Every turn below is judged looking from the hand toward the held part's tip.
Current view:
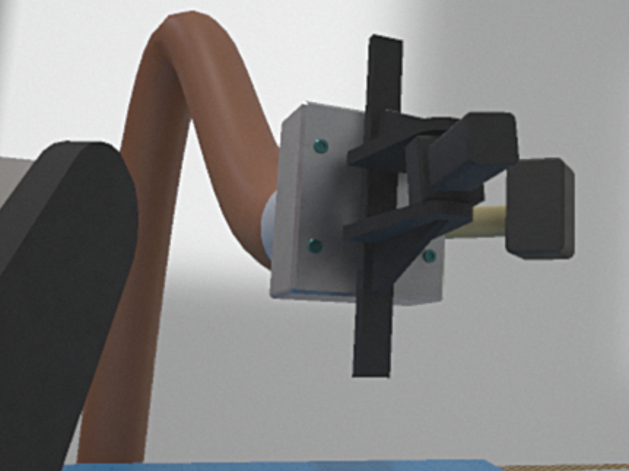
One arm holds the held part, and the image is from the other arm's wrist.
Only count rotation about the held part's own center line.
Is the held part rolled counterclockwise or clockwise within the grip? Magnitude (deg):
6 degrees clockwise
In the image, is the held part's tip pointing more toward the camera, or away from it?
Toward
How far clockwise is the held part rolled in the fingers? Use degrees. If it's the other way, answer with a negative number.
6
